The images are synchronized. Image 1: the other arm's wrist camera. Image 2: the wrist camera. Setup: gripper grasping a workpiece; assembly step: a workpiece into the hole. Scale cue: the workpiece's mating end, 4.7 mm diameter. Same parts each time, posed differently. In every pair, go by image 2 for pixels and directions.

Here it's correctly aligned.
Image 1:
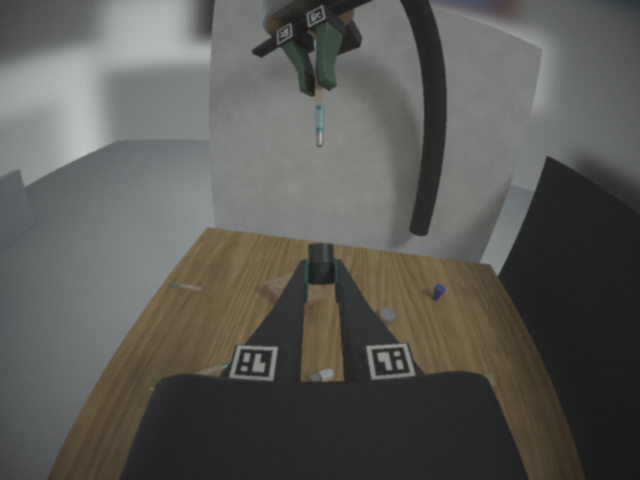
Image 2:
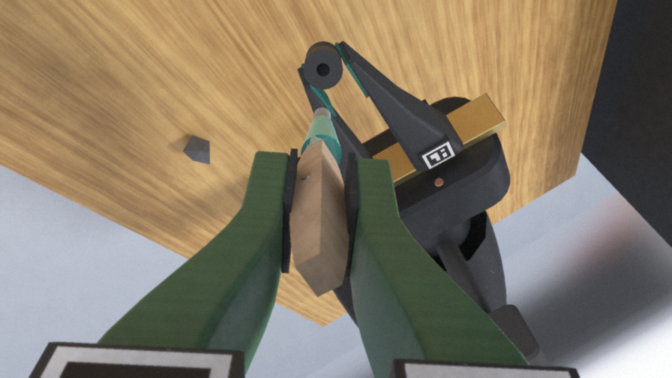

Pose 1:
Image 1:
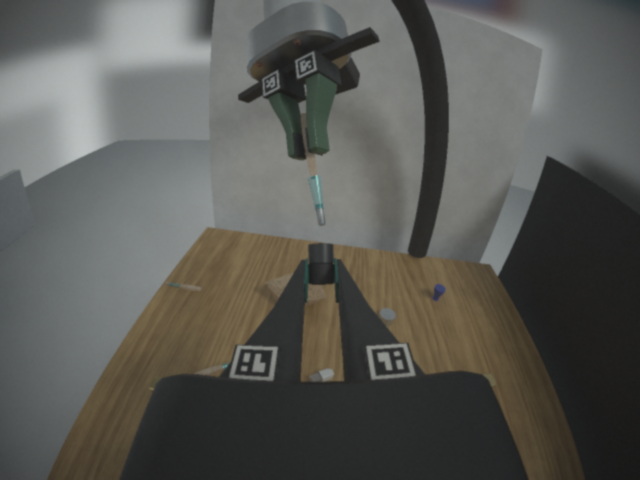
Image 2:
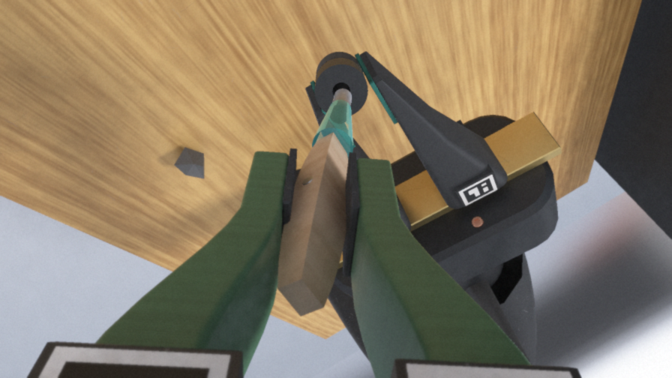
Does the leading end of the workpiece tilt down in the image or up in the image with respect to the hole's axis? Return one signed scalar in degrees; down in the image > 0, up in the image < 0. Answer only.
-7
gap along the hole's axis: 11.9 mm
